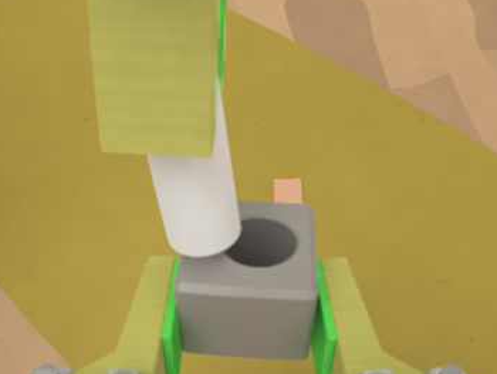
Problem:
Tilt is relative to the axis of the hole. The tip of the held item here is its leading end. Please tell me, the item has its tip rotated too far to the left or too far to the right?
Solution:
Too far to the right.

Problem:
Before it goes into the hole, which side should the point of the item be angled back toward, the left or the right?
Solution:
It should be angled back toward the left.

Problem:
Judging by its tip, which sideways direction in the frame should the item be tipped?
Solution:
Left

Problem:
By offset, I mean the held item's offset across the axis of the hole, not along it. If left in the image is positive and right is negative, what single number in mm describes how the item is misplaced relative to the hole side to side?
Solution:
+12.9 mm

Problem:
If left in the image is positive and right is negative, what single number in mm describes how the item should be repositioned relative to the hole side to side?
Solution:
-12.9 mm

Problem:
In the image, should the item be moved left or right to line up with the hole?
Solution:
Right
